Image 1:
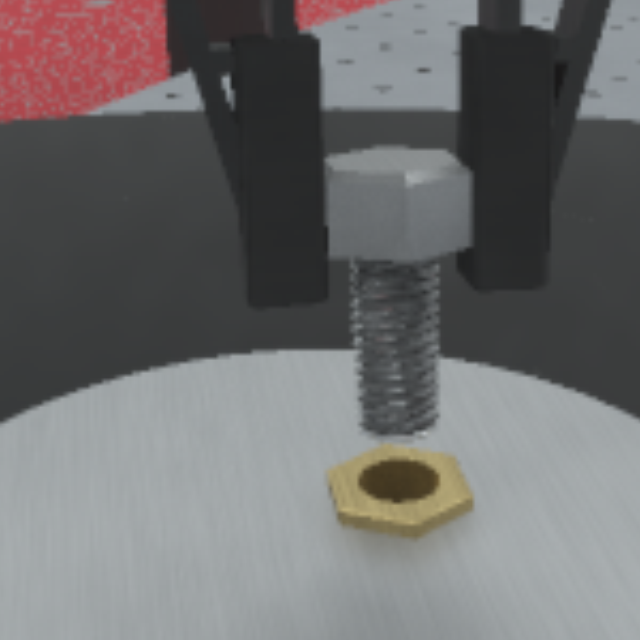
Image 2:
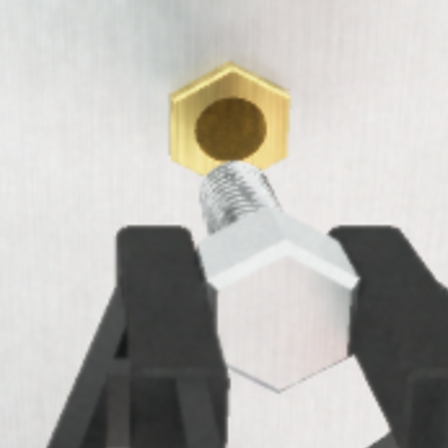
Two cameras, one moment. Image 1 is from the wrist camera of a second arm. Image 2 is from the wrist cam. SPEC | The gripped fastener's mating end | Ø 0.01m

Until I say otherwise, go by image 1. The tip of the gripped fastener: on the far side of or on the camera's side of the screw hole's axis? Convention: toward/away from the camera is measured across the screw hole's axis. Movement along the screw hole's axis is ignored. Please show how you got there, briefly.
Image 1: tip at [397, 426], screw hole at [399, 480]
Image 2: tip at [234, 193], screw hole at [230, 130]
Let g be the gap along the axis, d the offset away from image 1's camera, and s the offset to the right in image 1
s ≈ -0.2 mm
In image 1 it looks 6.4 mm out along the axis: 0.85 g + 0.53 d = 6.4
In image 2 it looks 8.2 mm out along the axis: 0.47 g - 0.76 d + 0.44 s = 8.2
Solving: g = 10.3 mm, d = -4.5 mm
Answer: camera's side
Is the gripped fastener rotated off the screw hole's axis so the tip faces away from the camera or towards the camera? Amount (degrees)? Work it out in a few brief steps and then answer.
If it were straight, the gripped fastener would be seen about 60° from end-on
It's seen about 66° from end-on
Its rear end leans 66 - 60 = 6° away from the camera, so its tip points towards the camera
Answer: towards, 6 degrees
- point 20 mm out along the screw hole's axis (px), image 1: [399, 337]
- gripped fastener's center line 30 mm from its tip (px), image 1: [392, 179]
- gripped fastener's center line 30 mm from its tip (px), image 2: [278, 312]
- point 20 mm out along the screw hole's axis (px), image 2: [256, 203]
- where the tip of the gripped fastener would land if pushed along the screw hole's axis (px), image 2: [222, 156]
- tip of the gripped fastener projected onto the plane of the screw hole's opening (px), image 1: [397, 499]
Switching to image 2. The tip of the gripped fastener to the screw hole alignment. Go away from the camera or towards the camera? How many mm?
towards, 3.7 mm
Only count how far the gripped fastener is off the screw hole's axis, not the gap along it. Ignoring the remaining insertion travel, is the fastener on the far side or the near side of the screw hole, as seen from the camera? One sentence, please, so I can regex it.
It is on the far side.
